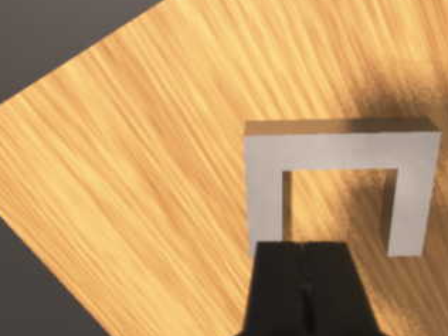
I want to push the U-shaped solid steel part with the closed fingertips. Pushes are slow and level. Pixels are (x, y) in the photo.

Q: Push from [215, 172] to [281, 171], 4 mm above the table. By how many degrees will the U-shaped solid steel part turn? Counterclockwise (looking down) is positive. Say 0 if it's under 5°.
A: 0
